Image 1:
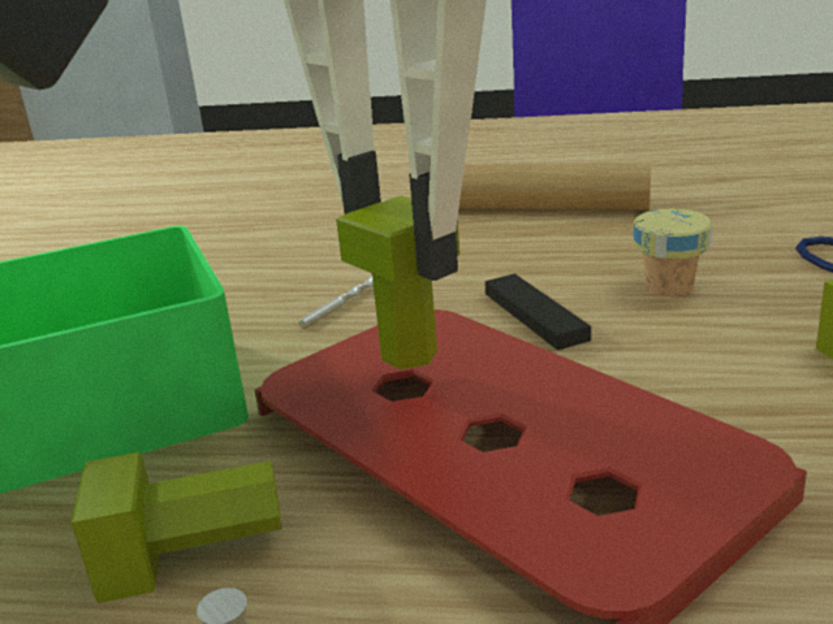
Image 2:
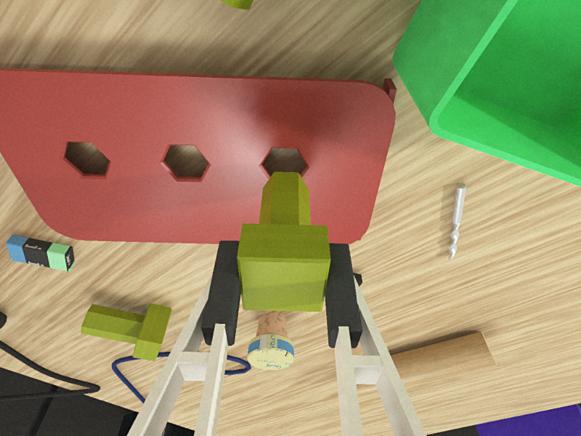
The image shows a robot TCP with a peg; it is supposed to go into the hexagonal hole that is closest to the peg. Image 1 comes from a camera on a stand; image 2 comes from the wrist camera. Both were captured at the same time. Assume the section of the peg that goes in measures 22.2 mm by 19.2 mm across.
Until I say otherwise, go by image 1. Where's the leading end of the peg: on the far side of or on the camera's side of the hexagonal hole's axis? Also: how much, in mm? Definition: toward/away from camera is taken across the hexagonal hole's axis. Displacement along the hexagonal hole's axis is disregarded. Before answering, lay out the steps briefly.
Image 1: tip at (409, 355), hexagonal hole at (403, 385)
Image 2: tip at (285, 188), hexagonal hole at (284, 166)
Let g be the gap along the axis, d the offset away from image 1's camera, and s the offset to the right in image 1
s ≈ 3.7 mm
In image 1 it looks 11.0 mm out along the axis: 0.86 g + 0.5 d = 11.0
In image 2 it looks 1.2 mm across the axis (right is positive): 0.8 d - 0.6 s = 1.2
Solving: g = 10.3 mm, d = 4.3 mm
So: 4.3 mm to the far side
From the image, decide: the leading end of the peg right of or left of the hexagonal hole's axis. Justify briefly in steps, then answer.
Tip at (409, 355), hexagonal hole at (403, 385)
Gap along the axis ≈ 10.3 mm
Pushed straight in, it lands at (411, 378)
Its miss has a component of 9.4 px right
Scale that way ≈ 2.56 px/mm
Offset = 9.4 / 2.56 = 3.7 mm
So: right
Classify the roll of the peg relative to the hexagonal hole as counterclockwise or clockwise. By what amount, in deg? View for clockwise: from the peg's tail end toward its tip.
0°
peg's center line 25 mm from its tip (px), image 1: (404, 297)
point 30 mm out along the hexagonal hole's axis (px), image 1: (396, 315)
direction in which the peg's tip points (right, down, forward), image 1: [0.08, 0.90, 0.43]
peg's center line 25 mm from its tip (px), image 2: (284, 224)
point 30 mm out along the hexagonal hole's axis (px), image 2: (282, 206)
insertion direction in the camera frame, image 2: [0.01, -0.68, 0.73]
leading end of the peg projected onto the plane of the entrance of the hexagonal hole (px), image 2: (286, 175)
